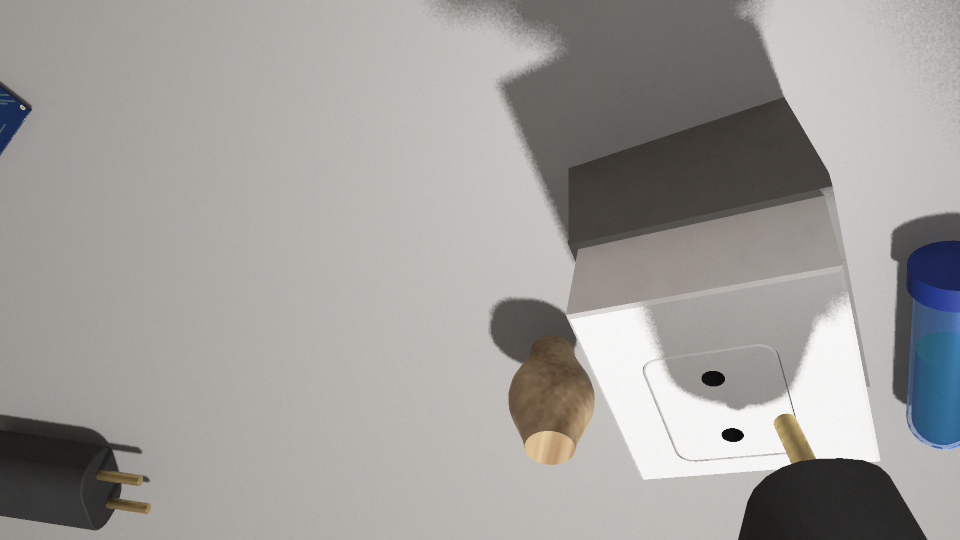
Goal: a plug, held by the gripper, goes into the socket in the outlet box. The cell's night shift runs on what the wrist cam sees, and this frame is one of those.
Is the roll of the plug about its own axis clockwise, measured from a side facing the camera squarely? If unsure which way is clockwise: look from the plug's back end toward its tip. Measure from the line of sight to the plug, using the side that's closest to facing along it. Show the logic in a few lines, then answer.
Across its tip, its midline runs from (764, 454) to (785, 453)
Square to the camera, that would run from (764, 457) to (785, 450)
So it's rolled about 26° clockwise
=> yes
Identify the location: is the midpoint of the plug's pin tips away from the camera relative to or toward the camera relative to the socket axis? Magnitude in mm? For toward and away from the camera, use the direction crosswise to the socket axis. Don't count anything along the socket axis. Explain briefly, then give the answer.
Tip at (774, 453), socket at (723, 407)
Gap along the axis ≈ 15.2 mm
Pushed straight in, it lands at (768, 398)
Its miss has a component of 9.0 px toward the camera
Scale that way ≈ 3.08 px/mm
Offset = 9.0 / 3.08 = 2.9 mm
=> 2.9 mm toward
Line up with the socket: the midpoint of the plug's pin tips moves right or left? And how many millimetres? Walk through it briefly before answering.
Tip at (774, 453), socket at (723, 407)
Gap along the axis ≈ 15.2 mm
Pushed straight in, it lands at (768, 398)
Its miss has a component of 46.1 px right
Scale that way ≈ 4.79 px/mm
Offset = 46.1 / 4.79 = 9.6 mm
=> 9.6 mm left
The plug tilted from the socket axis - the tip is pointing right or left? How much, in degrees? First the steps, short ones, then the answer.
Tip at (774, 453)
10 mm back along its center line: (792, 493)
If it were straight, that would be at (779, 495)
The difference has a component of 12.8 px right
At about 5.63 px/mm, that's 12.8 / 5.63 = 2.3 mm
Its back end leans asin(2.3 / 10) = 13° that way, so its tip points left
=> 13° left
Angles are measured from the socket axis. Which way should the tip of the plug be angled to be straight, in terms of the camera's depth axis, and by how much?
Toward the camera, 3°
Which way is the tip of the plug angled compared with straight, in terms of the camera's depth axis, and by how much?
Away from the camera, 3°
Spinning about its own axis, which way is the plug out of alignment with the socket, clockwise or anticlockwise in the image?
It's out clockwise.
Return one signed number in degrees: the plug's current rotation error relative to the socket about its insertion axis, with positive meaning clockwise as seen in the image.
21
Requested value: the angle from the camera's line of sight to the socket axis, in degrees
48
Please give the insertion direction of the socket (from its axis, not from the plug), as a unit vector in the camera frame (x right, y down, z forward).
[0.22, -0.62, 0.76]
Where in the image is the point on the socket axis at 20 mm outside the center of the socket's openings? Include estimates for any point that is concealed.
(726, 481)
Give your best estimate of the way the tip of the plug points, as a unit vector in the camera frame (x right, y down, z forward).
[0.01, -0.55, 0.84]
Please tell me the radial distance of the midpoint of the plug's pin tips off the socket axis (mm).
10.1
